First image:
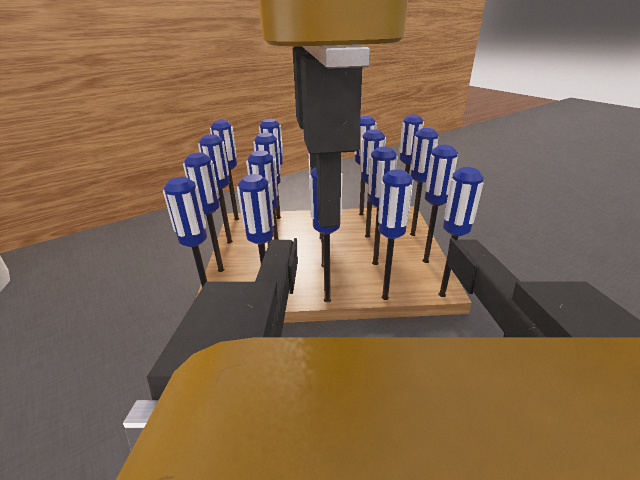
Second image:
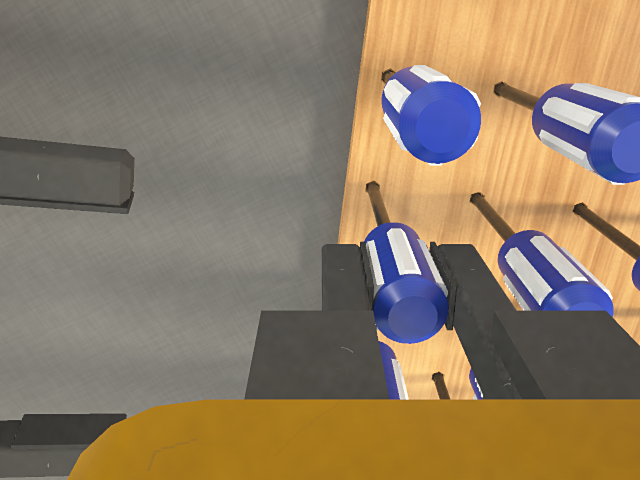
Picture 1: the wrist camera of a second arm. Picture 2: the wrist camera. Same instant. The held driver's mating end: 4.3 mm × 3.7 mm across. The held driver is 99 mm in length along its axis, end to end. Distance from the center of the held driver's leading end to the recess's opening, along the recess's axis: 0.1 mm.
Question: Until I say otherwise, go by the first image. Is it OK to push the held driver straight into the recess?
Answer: Yes. It's lined up and straight, so slide it straight in.
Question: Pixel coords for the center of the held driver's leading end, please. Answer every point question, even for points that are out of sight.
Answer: (327, 299)
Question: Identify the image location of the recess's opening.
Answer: (327, 299)
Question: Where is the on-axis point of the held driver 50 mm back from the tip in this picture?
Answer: (326, 240)
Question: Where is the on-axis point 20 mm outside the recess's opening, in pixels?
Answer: (327, 277)
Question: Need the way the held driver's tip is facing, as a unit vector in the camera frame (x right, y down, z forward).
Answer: [0.02, 0.84, 0.54]
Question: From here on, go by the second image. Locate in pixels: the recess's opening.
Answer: (372, 188)
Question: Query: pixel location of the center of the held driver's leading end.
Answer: (372, 188)
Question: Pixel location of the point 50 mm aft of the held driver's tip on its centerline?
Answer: (387, 236)
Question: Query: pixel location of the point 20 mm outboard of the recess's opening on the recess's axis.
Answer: (377, 204)
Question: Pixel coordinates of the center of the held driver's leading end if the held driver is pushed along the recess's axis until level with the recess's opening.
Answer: (372, 188)
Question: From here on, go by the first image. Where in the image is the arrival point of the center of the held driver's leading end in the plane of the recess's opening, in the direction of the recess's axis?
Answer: (327, 299)
